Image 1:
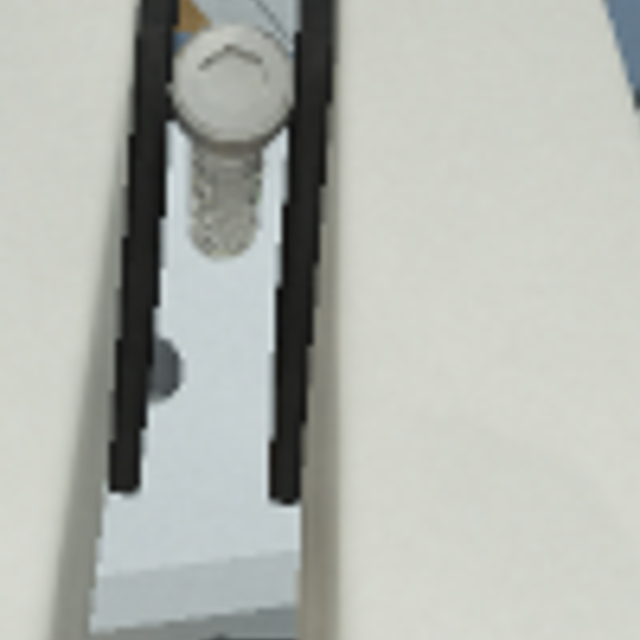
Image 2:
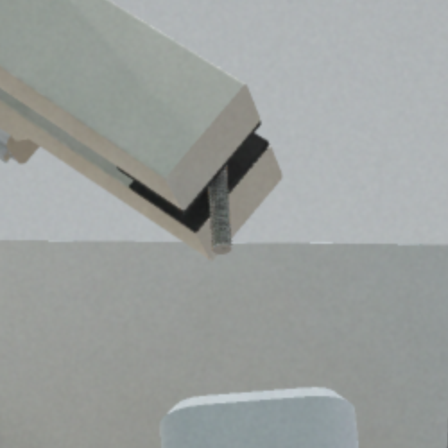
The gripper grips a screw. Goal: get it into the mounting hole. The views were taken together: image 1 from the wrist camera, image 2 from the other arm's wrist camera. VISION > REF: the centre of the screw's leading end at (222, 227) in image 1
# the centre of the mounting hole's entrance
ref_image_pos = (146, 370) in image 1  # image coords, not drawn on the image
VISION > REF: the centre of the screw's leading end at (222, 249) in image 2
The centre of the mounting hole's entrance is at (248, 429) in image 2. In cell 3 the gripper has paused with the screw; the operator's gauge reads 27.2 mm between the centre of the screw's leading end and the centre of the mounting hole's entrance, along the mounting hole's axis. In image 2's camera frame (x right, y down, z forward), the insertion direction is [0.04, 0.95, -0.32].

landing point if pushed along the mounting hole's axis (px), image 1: (210, 403)
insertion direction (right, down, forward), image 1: [-0.06, 0.51, 0.86]
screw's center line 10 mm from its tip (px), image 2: (218, 190)
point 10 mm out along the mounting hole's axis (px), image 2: (244, 364)
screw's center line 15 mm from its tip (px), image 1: (231, 100)
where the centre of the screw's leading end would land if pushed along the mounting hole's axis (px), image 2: (233, 423)

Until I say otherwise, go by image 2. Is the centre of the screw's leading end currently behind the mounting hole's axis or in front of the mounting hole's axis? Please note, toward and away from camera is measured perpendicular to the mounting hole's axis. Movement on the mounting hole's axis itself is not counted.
in front

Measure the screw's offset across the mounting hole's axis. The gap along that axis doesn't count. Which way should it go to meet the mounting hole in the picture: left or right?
Right

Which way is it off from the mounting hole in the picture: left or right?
Left
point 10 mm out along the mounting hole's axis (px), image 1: (147, 309)

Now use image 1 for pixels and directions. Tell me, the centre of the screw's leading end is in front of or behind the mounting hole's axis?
in front

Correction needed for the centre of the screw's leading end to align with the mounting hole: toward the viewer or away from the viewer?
away
